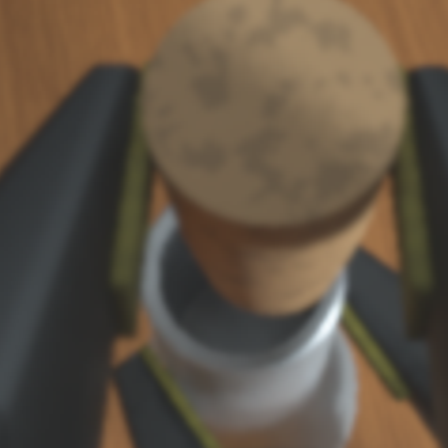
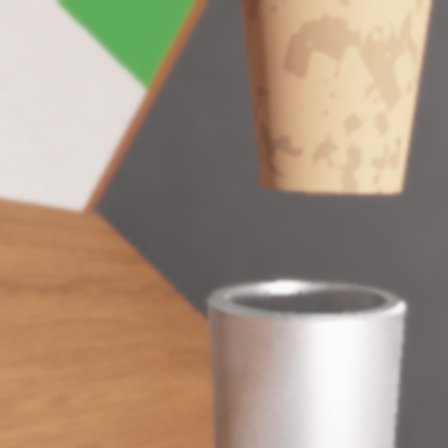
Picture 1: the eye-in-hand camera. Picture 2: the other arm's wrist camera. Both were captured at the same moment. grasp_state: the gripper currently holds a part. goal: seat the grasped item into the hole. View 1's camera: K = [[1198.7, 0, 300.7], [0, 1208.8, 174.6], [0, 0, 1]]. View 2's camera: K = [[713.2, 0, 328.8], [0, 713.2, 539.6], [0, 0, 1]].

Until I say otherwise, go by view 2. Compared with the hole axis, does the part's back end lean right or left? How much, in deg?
0.4 deg left
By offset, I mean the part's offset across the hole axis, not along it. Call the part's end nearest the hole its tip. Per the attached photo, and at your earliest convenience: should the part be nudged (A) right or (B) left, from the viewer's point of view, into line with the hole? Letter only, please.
B
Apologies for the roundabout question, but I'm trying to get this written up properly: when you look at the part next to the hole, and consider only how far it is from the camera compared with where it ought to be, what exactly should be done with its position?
Move it farther from the camera
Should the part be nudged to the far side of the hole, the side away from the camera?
Yes
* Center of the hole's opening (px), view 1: (242, 270)
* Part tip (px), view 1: (272, 243)
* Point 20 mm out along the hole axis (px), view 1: (239, 203)
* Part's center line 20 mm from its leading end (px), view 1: (272, 162)
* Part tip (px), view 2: (330, 188)
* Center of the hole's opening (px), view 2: (306, 297)
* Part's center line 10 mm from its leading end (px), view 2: (333, 62)
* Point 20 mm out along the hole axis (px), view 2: (310, 67)
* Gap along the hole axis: 10.3 mm
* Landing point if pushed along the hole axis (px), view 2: (327, 301)
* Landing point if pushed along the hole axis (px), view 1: (271, 274)
